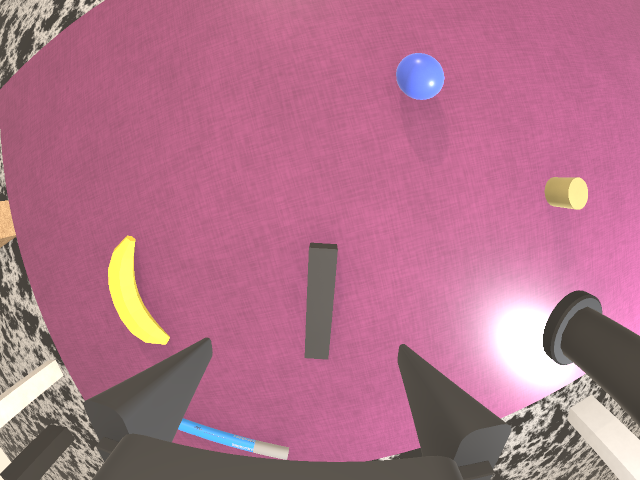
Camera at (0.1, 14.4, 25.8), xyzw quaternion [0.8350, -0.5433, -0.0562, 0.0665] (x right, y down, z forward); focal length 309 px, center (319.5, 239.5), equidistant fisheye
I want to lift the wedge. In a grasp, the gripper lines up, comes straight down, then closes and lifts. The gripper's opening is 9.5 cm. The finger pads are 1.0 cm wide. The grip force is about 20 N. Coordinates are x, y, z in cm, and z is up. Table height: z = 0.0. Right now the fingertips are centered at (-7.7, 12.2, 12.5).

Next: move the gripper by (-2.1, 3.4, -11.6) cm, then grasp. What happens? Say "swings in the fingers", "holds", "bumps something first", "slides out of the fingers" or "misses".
bumps something first

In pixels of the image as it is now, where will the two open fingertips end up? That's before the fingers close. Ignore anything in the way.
(216, 285) and (322, 289)

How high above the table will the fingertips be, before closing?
0.9 cm

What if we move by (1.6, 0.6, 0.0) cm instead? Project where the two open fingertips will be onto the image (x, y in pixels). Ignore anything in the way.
(209, 316) and (402, 322)

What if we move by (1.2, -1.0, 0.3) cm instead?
(235, 338) and (428, 341)

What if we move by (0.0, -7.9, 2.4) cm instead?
(353, 431) and (523, 409)

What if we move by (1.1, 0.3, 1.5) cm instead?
(201, 341) and (410, 348)

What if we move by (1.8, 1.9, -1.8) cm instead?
(202, 290) and (376, 296)

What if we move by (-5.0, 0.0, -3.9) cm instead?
(212, 373) and (349, 381)

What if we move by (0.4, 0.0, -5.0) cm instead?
(238, 305) and (384, 309)

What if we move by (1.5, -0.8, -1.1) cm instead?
(240, 320) and (419, 323)
